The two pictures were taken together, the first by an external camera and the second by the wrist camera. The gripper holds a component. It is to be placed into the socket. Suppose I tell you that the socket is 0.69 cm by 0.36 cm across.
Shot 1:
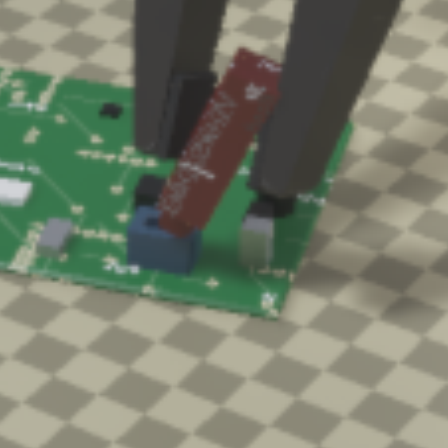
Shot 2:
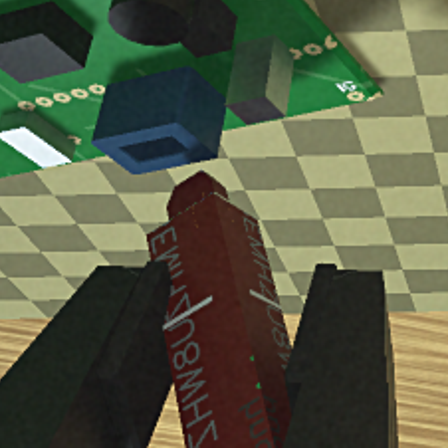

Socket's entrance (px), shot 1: [164, 223]
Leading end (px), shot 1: [171, 230]
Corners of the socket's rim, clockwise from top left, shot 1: [148, 214], [186, 221], [181, 232], [142, 225]
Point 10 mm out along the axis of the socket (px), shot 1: [166, 175]
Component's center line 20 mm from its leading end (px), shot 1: [216, 149]
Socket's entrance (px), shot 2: [154, 150]
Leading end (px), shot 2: [192, 180]
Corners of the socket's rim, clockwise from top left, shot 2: [119, 147], [171, 136], [189, 152], [138, 162]
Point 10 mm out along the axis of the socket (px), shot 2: [136, 232]
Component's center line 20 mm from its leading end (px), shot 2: [228, 337]
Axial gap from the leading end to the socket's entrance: 2 mm
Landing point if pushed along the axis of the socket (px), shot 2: [195, 165]
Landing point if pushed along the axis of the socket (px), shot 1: [170, 240]
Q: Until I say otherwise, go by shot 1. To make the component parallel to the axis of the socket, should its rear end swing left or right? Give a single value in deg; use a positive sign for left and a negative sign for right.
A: 20
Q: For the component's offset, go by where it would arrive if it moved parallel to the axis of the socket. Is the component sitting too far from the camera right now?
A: No
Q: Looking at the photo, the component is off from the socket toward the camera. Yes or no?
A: Yes
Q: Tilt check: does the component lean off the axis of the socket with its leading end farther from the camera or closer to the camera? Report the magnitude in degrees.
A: 9 deg farther
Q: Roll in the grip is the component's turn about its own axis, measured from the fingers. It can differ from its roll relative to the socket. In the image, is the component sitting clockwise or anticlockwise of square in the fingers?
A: anticlockwise
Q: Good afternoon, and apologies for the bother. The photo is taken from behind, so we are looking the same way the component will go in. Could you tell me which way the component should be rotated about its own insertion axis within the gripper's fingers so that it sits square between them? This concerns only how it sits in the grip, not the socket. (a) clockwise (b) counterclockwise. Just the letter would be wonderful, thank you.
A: a
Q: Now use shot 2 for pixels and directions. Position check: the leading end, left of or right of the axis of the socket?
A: Right
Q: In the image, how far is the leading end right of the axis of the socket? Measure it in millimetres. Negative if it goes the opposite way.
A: 5
